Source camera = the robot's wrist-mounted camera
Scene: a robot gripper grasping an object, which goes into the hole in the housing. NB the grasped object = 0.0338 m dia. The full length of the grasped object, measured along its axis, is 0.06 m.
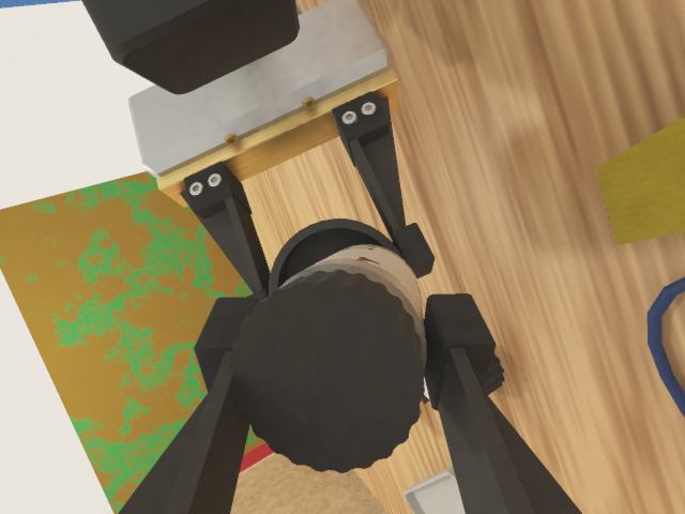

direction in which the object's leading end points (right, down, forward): [0.20, -0.11, 0.97]
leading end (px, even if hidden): (366, 296)
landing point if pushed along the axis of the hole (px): (365, 293)
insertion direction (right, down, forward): [0.01, -0.10, 0.99]
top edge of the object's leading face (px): (367, 250)
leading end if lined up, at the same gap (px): (338, 292)
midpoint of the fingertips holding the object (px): (343, 329)
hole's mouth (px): (339, 289)
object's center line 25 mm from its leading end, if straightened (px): (373, 317)
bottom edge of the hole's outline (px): (339, 349)
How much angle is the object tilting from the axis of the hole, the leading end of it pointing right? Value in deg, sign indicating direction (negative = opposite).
10.8
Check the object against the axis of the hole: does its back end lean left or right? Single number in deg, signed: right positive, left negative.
-10.8
